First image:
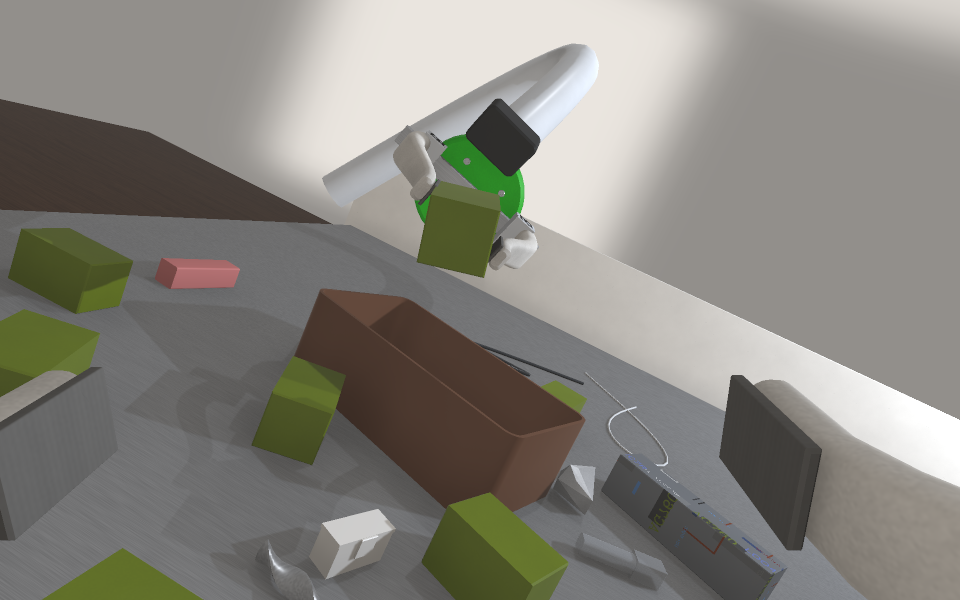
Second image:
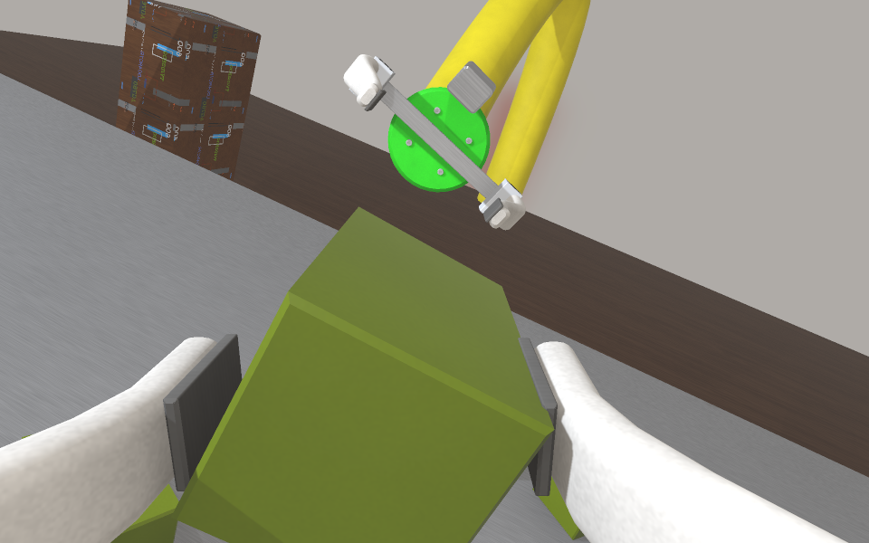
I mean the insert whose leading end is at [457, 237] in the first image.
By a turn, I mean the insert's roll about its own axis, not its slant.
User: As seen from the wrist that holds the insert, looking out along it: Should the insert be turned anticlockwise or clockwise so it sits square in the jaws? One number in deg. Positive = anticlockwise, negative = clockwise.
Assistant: +29

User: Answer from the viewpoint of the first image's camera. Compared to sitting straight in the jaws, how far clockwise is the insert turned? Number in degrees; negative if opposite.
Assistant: -29

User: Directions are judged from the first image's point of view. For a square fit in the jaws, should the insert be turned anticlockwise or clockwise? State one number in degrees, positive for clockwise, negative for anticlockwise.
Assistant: +29
